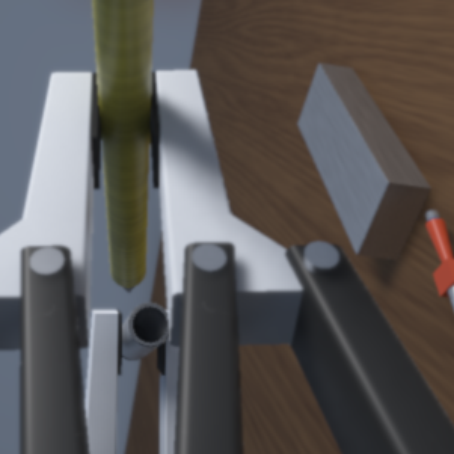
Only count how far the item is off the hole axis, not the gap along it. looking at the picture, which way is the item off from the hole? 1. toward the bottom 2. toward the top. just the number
2
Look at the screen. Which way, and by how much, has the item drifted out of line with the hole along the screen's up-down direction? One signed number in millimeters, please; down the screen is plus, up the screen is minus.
-7.5 mm
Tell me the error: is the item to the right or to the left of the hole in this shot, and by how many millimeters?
To the left, 7.0 millimeters
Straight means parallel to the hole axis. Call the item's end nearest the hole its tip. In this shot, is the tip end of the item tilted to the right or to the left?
It's tilted to the right.
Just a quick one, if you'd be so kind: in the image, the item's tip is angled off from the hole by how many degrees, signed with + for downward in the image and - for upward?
+13°
